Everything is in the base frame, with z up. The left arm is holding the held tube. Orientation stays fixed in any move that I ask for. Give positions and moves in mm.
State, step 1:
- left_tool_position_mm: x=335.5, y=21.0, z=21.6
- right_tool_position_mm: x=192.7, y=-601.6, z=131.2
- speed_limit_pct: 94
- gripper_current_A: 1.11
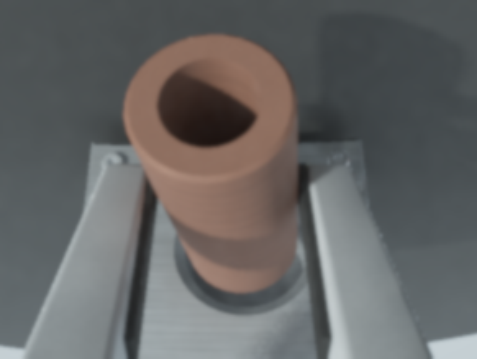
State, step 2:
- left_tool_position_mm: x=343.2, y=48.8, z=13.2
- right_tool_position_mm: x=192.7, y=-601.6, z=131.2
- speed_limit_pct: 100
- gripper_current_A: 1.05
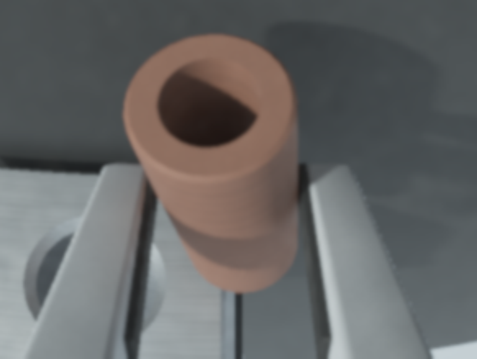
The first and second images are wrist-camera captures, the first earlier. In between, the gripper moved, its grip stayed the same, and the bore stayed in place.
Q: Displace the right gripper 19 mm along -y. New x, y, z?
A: x=192.7, y=-620.6, z=131.2
